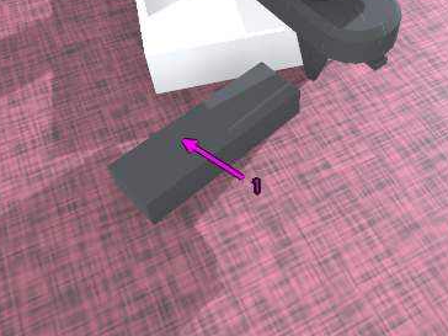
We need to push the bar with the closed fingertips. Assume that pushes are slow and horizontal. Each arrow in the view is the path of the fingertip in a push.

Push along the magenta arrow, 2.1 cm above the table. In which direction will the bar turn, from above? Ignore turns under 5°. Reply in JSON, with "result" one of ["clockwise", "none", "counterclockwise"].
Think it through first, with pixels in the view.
The push goes from [241, 177] to [185, 141].
In the view, it goes mostly left.
The center of mass is at [212, 136]. Projected to the push's height, it's at [211, 129].
The push's line passes below the center of mass.
Pushing left, below the center of mass, turns it clockwise.
Answer: {"result": "clockwise"}
